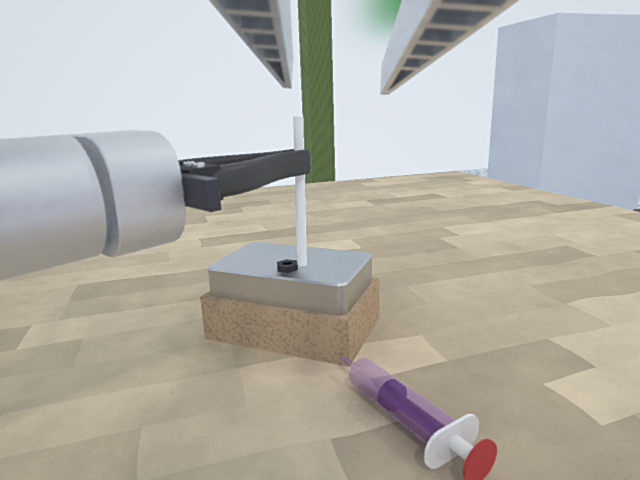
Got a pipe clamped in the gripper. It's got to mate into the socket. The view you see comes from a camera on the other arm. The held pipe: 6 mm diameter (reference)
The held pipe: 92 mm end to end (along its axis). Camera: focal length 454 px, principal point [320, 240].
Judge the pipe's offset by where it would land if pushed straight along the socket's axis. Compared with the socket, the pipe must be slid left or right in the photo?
Left
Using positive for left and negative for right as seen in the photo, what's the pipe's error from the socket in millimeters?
-9.7 mm
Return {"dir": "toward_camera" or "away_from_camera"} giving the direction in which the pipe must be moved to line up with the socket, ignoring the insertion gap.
{"dir": "away_from_camera"}
